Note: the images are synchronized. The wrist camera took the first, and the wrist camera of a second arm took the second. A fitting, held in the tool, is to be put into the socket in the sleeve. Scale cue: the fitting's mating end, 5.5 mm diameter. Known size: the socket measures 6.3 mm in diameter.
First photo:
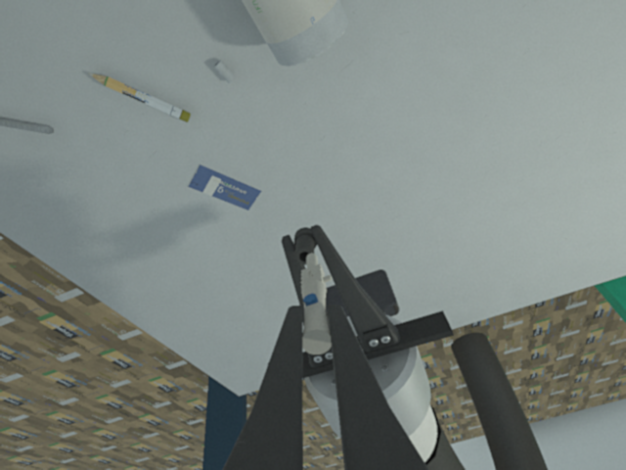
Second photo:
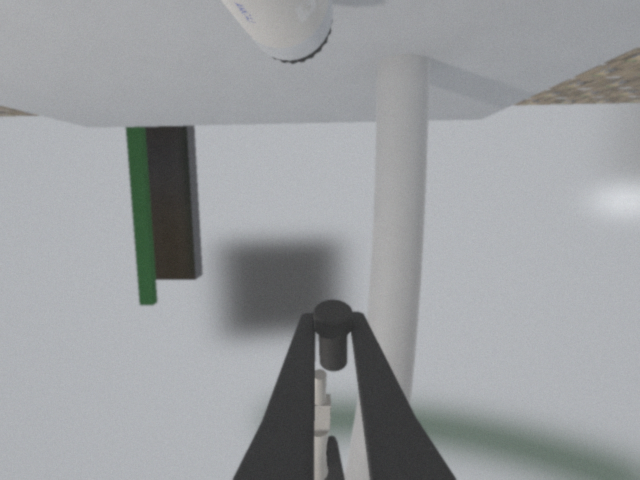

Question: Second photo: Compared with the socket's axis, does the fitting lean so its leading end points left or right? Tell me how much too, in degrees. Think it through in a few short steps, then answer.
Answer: Leading end at (319, 374)
50 mm back along its center line: (317, 450)
If it were straight, that would be at (322, 454)
The difference has a component of 5.1 px left
At about 2.2 px/mm, that's 5.1 / 2.2 = 2.3 mm
Its rear end leans asin(2.3 / 50) = 3° that way, so its leading end points right
=> Right, 3°

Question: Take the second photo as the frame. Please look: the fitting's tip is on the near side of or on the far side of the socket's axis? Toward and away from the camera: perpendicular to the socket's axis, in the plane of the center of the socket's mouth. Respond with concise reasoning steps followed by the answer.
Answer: The second photo: leading end at (319, 374), socket at (333, 361)
The first photo: leading end at (312, 257), socket at (304, 256)
Let g be the gap along the axis, d the offset away from the second photo's camera, and s the offset to the right in the second photo
s ≈ -5.3 mm
In the second photo it looks 4.8 mm out along the axis: 0.71 g - 0.71 d - 0.02 s = 4.8
In the first photo it looks 3.7 mm across the axis (right is positive): -0.41 d - 0.91 s = 3.7
Solving: g = 9.4 mm, d = 2.7 mm
=> Far side

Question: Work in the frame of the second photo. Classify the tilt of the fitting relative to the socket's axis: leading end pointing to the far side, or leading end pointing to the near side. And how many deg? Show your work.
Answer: Leading end at (319, 374)
50 mm back along its center line: (317, 450)
If it were straight, that would be at (322, 454)
The difference has a component of 4.1 px to the far side
At about 2.09 px/mm, that's 4.1 / 2.09 = 2.0 mm
Its rear end leans asin(2.0 / 50) = 2° that way, so its leading end points to the near side
=> Near side, 2°

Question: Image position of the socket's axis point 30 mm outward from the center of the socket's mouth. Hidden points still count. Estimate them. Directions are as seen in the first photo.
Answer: (303, 288)

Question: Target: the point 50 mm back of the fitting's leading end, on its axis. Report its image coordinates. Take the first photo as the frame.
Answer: (315, 314)

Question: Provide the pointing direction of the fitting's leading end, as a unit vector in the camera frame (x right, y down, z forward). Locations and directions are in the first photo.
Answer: [-0.03, -0.38, 0.92]

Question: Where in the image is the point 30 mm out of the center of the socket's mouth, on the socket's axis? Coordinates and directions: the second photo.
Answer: (334, 415)

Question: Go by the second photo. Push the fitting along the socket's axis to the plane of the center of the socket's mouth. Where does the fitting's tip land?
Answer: (319, 356)

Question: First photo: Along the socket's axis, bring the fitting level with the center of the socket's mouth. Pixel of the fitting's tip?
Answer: (312, 249)

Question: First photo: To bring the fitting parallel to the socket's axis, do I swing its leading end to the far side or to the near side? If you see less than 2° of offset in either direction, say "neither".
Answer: Near side

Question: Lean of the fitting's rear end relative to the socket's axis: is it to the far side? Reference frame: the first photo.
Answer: No
